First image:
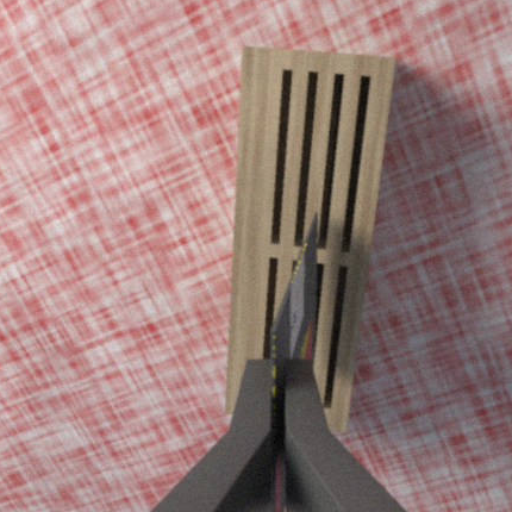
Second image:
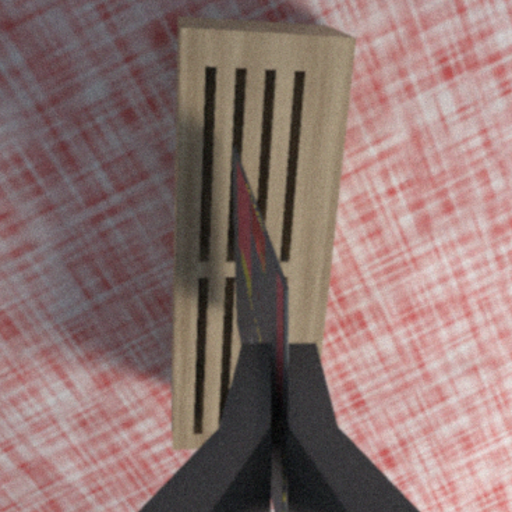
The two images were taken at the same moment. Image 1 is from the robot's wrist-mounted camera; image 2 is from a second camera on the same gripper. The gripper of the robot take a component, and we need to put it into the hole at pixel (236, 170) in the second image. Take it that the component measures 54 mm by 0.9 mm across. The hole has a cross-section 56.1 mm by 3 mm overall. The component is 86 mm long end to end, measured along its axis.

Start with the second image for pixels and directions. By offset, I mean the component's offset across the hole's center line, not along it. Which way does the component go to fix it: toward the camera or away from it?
Toward the camera, 18.6 mm.
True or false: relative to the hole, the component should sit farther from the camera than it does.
False
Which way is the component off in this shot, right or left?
It's off to the left.
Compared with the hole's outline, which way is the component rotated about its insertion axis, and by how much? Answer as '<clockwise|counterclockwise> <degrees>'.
counterclockwise 4
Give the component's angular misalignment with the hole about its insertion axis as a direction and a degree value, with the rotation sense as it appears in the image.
anticlockwise 4 deg
